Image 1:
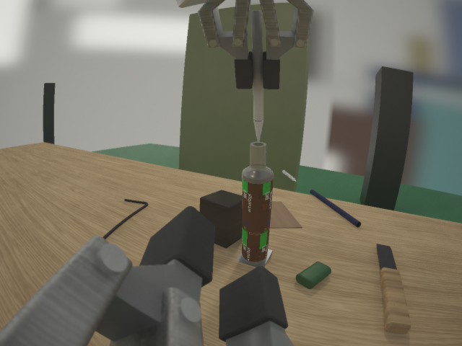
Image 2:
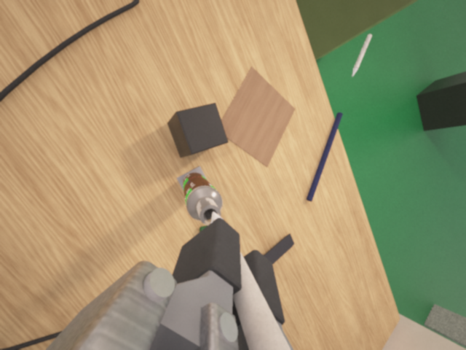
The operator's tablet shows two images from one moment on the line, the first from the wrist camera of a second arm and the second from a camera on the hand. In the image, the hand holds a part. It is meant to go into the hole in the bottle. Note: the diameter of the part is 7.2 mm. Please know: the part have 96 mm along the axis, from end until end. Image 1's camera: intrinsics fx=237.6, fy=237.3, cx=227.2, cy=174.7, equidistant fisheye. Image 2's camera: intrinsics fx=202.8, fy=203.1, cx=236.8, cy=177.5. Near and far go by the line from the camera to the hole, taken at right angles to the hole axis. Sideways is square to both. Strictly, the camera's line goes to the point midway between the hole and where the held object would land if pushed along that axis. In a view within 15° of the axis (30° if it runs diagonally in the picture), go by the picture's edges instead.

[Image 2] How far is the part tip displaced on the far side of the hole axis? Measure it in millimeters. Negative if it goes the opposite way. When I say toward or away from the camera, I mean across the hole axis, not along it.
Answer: -0.7
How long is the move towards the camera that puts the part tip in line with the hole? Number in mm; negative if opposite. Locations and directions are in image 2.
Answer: -0.7
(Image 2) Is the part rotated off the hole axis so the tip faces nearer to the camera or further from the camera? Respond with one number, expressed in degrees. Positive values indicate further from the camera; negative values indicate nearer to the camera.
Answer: -1
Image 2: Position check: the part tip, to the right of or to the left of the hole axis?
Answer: Right
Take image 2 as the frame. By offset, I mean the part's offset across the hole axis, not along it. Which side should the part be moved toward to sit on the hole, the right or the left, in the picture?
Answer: left
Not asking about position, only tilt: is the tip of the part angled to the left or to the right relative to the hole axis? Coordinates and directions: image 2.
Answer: Right
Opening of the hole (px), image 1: (258, 144)
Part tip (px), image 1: (258, 141)
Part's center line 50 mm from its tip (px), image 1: (258, 74)
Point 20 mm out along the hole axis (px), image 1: (258, 117)
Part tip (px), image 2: (213, 213)
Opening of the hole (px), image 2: (210, 215)
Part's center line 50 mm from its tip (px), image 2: (234, 263)
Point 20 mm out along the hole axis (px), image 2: (216, 228)
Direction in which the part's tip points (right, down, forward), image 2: [-0.25, -0.17, 0.95]
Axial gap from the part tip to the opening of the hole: 1.1 mm
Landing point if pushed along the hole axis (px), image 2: (213, 212)
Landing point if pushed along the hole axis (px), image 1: (258, 143)
